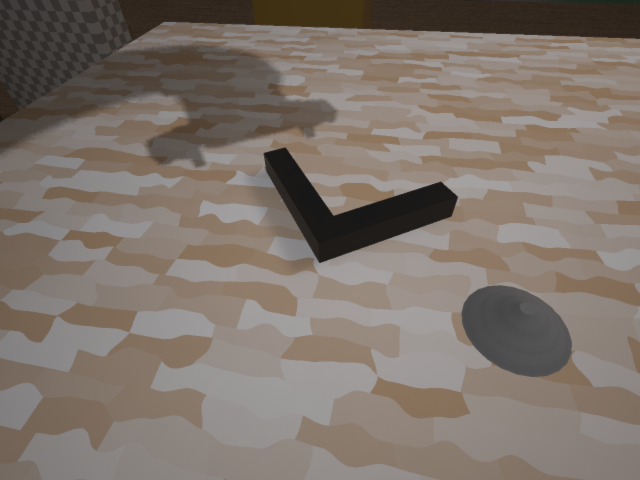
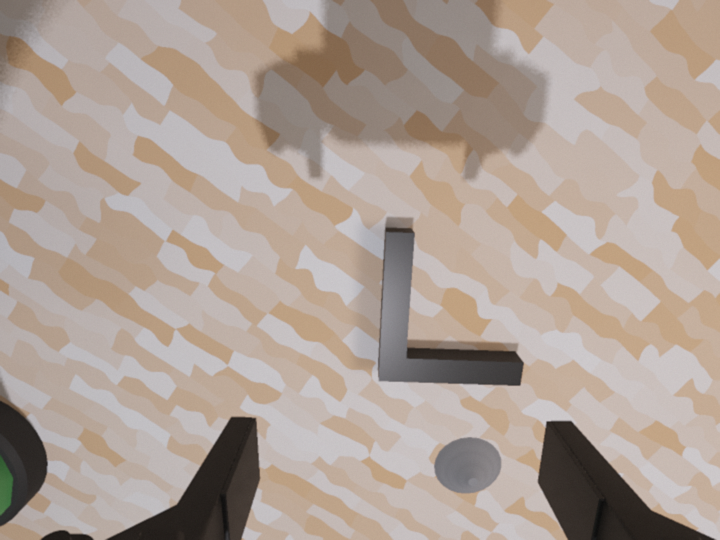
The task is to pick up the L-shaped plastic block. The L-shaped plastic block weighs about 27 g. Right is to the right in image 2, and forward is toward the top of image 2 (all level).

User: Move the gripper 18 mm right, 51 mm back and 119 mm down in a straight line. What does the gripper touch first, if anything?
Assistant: Nothing
